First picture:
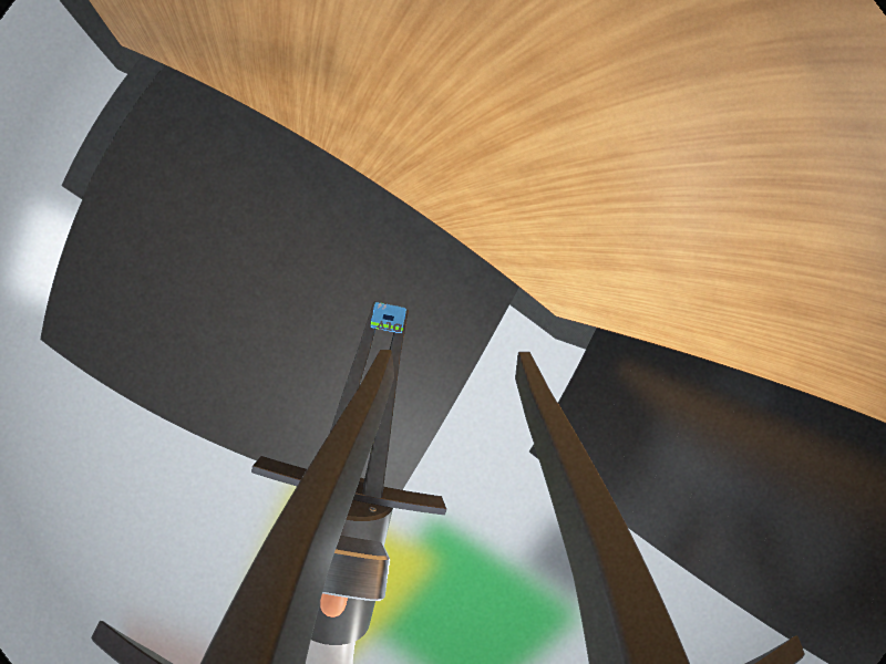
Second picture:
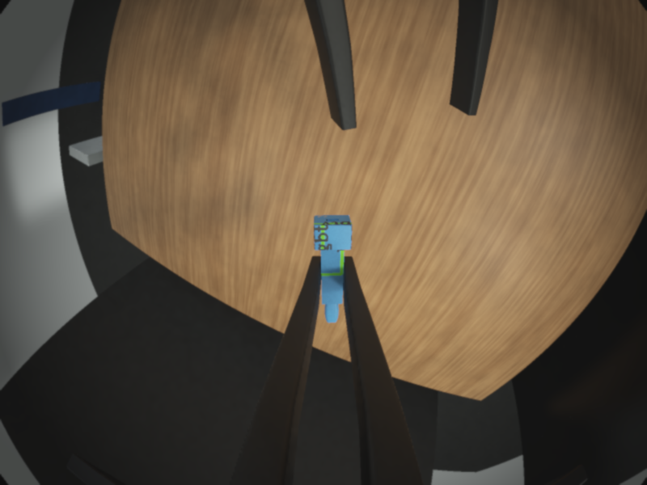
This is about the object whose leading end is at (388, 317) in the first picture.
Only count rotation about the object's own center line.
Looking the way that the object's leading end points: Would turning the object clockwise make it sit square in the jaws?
No
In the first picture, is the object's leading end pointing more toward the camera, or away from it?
Toward
